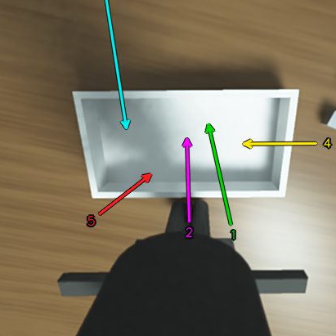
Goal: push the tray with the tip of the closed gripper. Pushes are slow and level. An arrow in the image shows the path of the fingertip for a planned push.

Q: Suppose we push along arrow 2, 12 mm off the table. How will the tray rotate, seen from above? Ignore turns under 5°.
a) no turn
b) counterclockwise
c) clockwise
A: a
